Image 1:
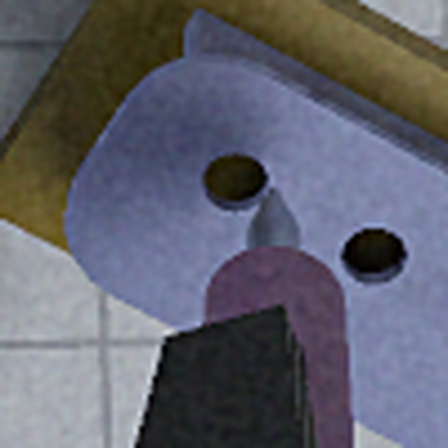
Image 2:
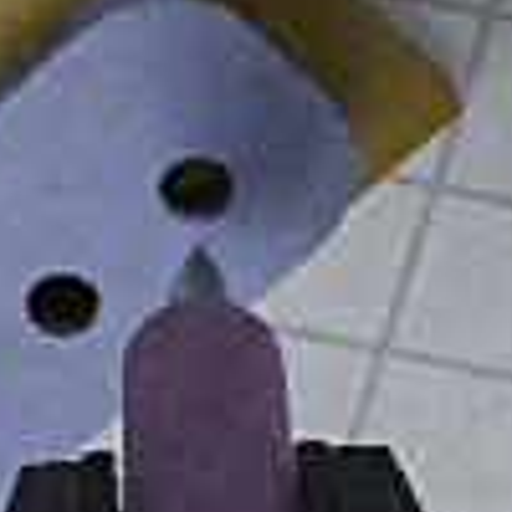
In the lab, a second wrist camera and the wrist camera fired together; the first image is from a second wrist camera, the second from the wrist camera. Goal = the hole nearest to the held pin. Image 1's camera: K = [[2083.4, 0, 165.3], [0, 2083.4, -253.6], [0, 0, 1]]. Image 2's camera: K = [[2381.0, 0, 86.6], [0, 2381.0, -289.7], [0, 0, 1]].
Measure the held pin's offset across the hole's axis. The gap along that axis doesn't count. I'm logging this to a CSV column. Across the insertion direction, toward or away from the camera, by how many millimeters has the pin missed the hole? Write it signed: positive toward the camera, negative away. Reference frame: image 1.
0.8
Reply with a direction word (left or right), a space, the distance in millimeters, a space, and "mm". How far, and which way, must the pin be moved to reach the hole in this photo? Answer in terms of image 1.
left 3.6 mm
